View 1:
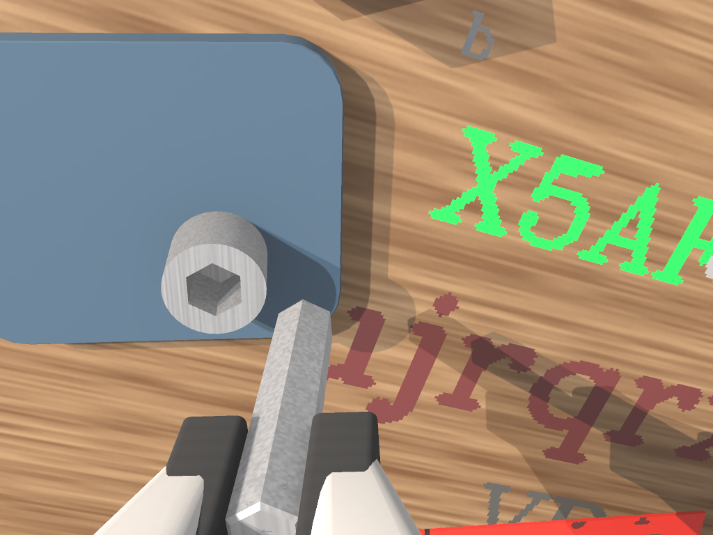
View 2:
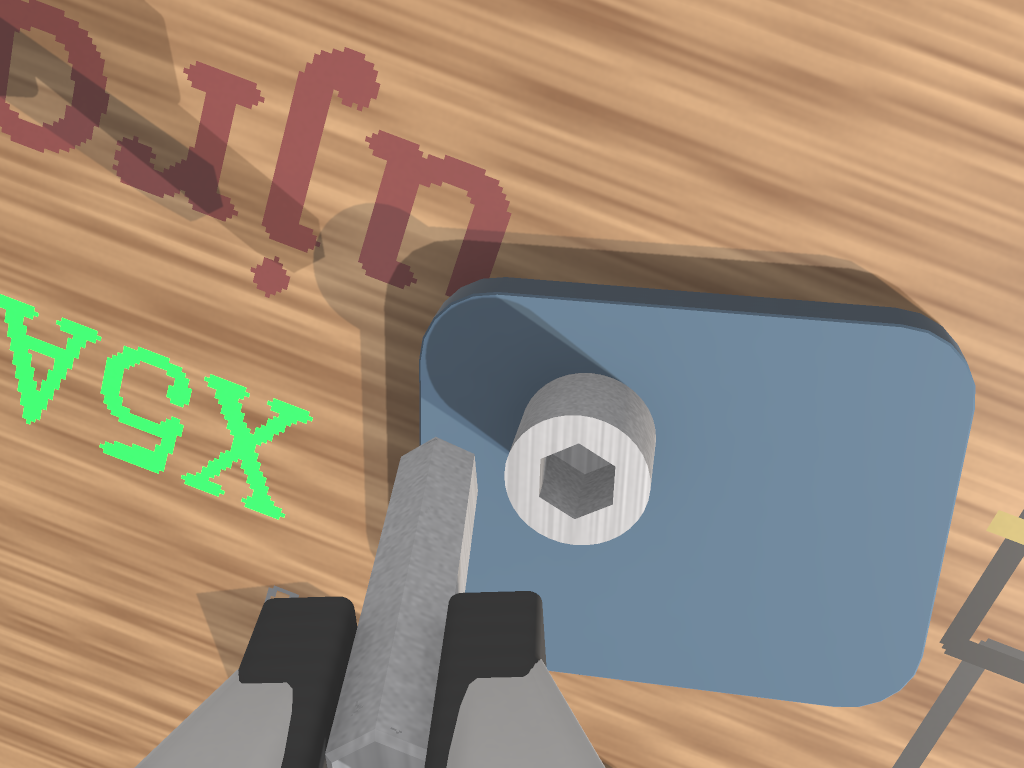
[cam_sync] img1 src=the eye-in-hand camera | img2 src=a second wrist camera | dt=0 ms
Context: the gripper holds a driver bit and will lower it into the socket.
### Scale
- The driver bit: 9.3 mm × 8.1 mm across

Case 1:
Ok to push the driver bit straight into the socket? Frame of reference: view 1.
No. Swing the driver bit's rear end 7 deg to the right, pivoting on its leading end. Turn it 5 deg clockwise, as seen from its rear end. Move the driver bit 14.8 mm to the left and 1.9 mm toward the viewer. Then push it straight in.
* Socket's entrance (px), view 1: [214, 290]
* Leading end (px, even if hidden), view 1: [305, 323]
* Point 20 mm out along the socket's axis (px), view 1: [203, 362]
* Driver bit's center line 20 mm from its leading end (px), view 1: [291, 398]
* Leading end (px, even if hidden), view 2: [440, 471]
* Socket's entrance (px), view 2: [576, 481]
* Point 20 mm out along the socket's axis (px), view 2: [553, 577]
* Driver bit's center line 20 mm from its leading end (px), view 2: [419, 578]
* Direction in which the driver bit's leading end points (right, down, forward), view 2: [0.04, -0.44, 0.90]
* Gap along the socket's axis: 6.1 mm
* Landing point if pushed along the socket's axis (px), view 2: [451, 446]
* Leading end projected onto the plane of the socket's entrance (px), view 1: [304, 303]
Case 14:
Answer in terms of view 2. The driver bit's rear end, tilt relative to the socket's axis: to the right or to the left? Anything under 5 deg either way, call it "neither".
Right
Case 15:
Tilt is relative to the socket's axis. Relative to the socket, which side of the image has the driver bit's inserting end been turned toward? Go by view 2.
Left
